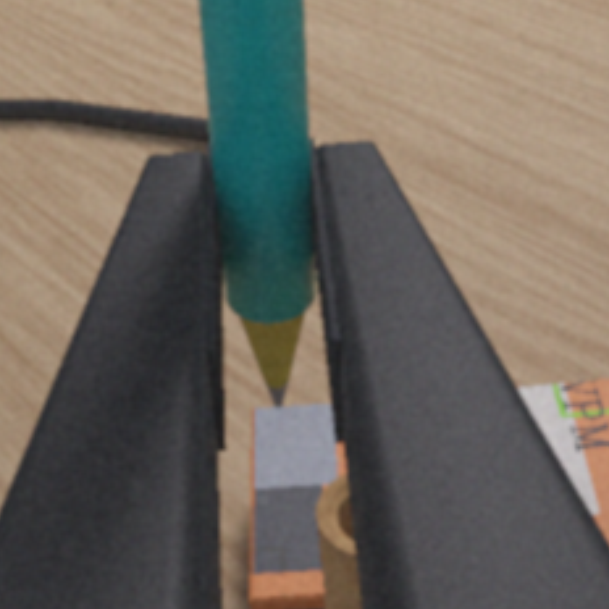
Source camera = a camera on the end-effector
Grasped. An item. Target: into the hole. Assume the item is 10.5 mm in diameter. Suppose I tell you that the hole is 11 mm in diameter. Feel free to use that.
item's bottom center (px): (278, 405)
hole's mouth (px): (380, 509)
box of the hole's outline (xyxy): [336, 478, 424, 541]
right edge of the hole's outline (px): (424, 505)
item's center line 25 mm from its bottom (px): (267, 248)
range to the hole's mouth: 15.7 cm
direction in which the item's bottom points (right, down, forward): [0.03, 0.85, 0.53]
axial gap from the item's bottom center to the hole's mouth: 11.4 mm
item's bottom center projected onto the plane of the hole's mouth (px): (285, 469)
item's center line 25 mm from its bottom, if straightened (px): (260, 241)

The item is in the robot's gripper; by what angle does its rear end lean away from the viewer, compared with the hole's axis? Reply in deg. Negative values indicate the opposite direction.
-3

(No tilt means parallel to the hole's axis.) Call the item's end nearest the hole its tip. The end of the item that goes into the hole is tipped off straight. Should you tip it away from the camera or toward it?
toward

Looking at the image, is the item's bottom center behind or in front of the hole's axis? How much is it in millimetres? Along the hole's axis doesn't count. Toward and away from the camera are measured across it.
8.4 mm behind

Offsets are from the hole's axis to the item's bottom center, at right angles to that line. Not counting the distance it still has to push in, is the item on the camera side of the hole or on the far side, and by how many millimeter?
On the far side, 8.4 mm.

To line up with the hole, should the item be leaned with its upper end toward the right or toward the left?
Its upper end should be leaned toward the left.

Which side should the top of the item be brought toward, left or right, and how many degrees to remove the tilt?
Left, 2°
